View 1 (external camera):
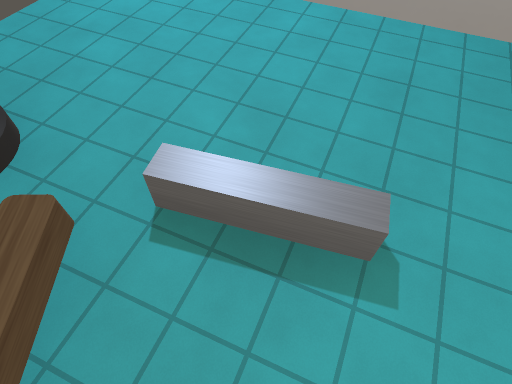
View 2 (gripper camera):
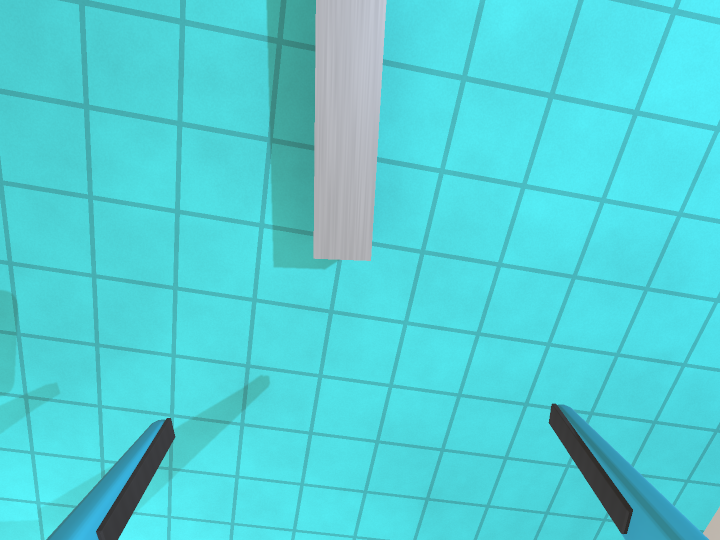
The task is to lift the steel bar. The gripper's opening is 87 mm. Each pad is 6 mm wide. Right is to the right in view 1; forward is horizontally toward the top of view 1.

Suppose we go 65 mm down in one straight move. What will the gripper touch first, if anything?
Nothing
